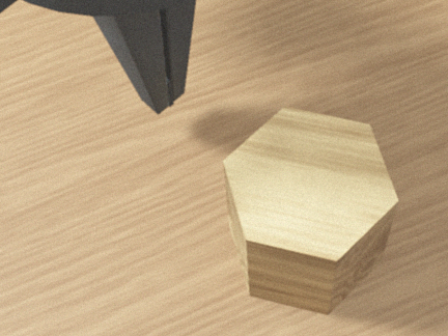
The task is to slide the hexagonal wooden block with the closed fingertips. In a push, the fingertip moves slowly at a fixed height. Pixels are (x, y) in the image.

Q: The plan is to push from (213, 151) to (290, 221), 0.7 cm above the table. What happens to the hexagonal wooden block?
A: It slides along with almost no turn.
